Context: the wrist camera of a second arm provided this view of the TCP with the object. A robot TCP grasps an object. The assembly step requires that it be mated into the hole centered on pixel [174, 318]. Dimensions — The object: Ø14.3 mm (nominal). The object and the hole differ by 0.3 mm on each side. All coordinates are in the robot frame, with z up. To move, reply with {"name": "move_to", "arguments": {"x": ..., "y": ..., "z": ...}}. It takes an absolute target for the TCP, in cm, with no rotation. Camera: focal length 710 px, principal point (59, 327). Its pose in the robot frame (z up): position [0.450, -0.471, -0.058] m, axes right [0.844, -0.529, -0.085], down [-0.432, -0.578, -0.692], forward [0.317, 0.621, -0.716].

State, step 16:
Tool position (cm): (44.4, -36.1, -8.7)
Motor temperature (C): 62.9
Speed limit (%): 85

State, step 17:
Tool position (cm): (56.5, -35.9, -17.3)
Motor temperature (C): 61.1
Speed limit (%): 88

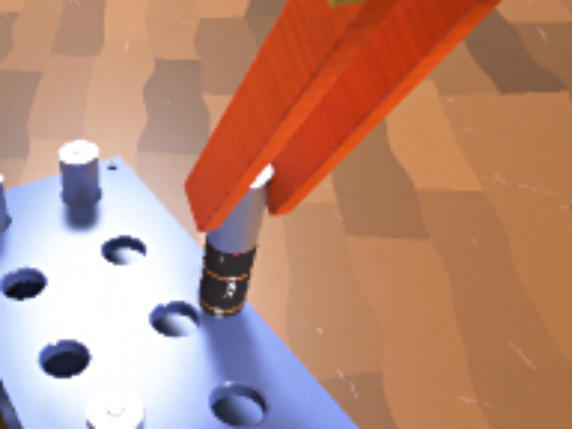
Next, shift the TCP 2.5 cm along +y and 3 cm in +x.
{"name": "move_to", "arguments": {"x": 59.5, "y": -33.4, "z": -17.3}}
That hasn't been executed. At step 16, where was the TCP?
(44.4, -36.1, -8.7)
